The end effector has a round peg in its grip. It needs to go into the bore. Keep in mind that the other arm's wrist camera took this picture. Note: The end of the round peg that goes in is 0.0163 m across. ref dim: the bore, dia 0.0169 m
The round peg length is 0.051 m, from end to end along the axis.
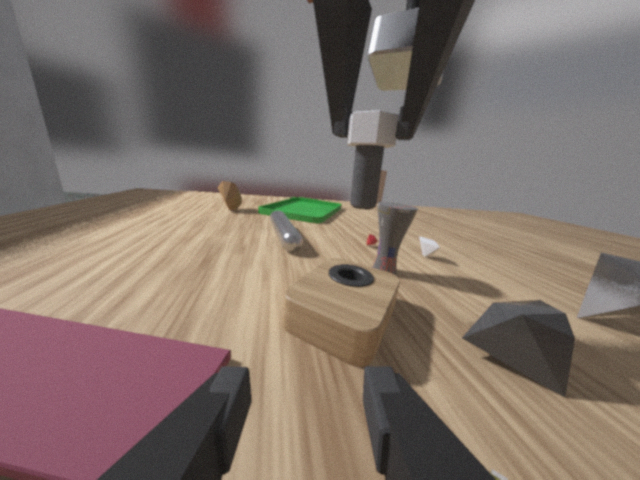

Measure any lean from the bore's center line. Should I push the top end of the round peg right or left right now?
Right
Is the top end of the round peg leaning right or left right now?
Left
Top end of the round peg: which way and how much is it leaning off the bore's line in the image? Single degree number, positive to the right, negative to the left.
-2°
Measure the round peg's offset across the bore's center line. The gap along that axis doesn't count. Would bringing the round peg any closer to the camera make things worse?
No
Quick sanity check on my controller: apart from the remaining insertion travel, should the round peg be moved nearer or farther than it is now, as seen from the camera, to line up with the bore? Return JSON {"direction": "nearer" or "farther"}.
{"direction": "nearer"}
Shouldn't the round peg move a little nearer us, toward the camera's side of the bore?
Yes
